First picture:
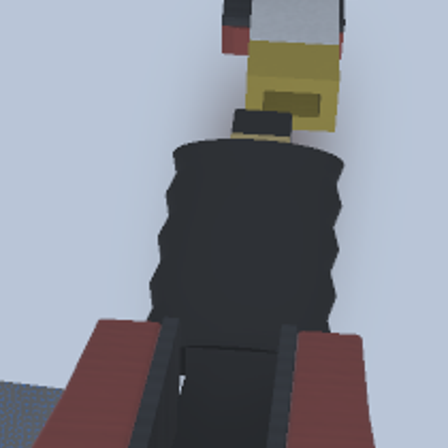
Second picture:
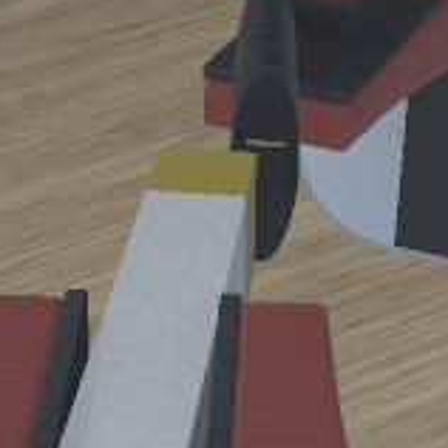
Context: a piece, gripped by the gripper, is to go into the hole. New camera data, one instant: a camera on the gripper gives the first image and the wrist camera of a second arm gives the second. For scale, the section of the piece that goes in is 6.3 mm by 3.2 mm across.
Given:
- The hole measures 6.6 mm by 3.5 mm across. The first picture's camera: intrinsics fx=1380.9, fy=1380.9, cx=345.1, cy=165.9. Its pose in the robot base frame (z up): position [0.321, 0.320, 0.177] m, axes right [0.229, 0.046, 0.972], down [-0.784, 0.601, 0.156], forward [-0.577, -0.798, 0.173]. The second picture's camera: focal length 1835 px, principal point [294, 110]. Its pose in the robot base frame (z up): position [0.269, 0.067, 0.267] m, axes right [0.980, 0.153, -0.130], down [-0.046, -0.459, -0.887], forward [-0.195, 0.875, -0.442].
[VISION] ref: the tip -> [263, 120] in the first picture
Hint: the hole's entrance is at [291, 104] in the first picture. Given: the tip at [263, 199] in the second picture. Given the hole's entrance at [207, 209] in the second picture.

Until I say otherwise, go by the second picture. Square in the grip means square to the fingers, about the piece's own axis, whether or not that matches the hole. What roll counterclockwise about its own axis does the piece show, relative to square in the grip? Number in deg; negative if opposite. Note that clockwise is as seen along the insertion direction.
0
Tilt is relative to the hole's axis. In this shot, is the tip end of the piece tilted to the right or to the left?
It's tilted to the right.
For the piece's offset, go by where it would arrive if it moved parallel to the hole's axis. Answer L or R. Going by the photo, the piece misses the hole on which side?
R
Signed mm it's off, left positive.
-4.2 mm
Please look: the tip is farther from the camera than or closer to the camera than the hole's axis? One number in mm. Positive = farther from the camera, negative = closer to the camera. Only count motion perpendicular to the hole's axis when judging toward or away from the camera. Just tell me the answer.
2.3
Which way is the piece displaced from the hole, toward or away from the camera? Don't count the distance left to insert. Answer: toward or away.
away
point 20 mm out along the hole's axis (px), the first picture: [287, 223]
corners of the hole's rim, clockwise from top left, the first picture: [263, 90], [321, 93], [319, 117], [262, 114]
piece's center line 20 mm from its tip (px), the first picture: [246, 261]
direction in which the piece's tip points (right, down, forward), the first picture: [0.04, -0.72, 0.69]
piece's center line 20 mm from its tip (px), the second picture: [264, 103]
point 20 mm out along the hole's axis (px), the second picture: [237, 99]
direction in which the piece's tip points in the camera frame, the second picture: [0.01, 0.40, -0.92]
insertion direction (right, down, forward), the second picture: [-0.09, 0.44, -0.90]
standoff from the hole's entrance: 7.8 mm
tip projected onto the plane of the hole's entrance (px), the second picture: [253, 246]
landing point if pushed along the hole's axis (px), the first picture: [266, 77]
